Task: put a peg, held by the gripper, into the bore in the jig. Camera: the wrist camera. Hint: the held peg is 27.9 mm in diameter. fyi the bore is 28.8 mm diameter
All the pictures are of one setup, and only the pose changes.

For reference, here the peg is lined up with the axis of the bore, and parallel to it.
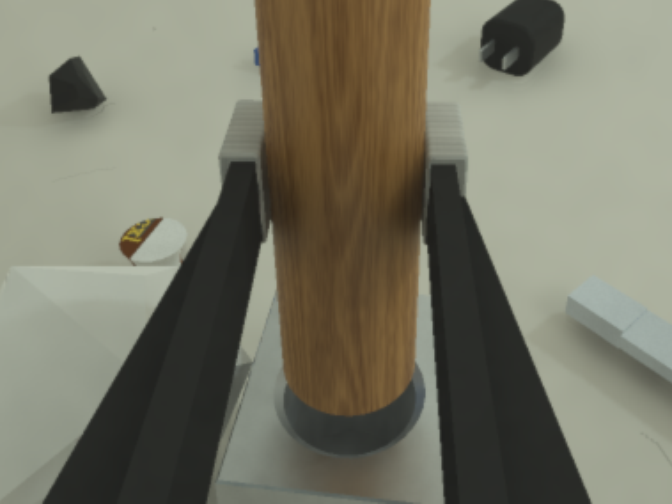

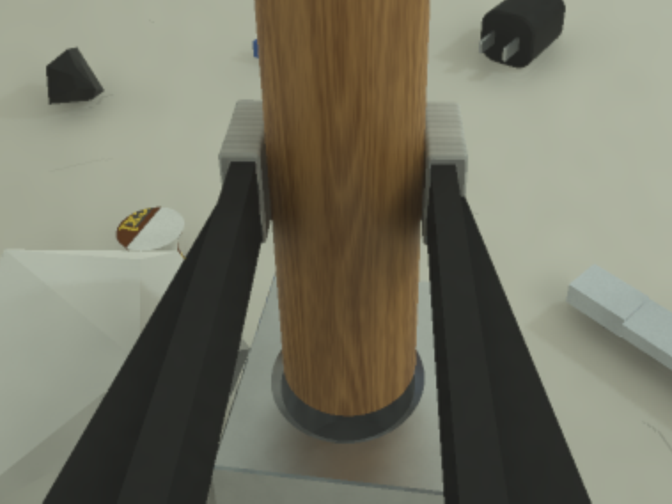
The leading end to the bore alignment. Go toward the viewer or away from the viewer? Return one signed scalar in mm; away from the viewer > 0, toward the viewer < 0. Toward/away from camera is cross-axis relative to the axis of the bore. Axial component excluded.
0.0
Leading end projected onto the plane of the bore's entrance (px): (349, 374)

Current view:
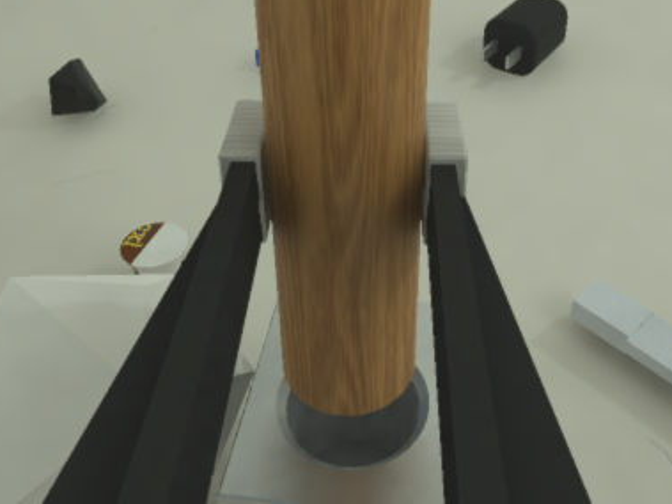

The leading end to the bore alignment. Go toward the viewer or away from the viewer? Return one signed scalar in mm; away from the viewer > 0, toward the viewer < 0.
-2.5
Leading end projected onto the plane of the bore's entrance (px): (349, 389)

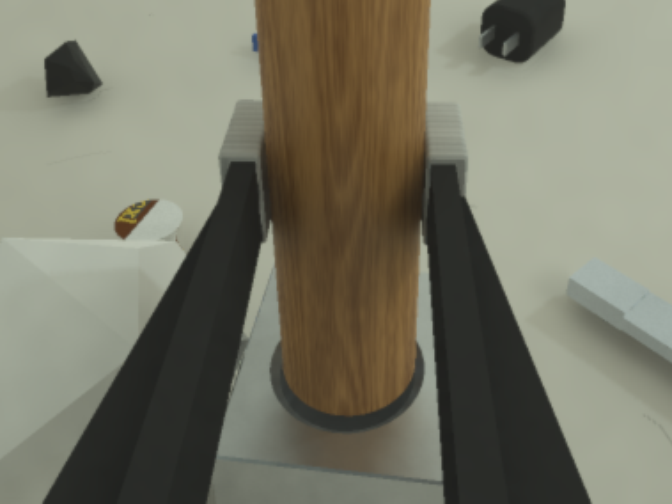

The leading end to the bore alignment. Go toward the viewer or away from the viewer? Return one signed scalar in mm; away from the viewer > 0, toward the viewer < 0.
+0.2
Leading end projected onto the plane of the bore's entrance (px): (349, 365)

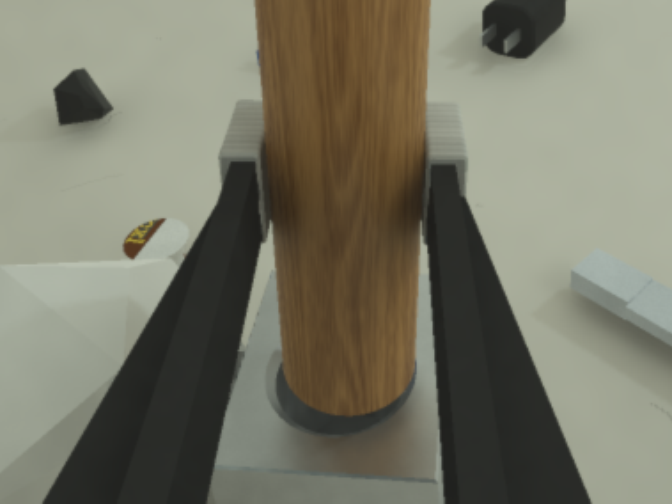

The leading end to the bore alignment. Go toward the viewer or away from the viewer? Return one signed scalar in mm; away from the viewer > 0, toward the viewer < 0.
+1.9
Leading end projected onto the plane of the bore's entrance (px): (350, 375)
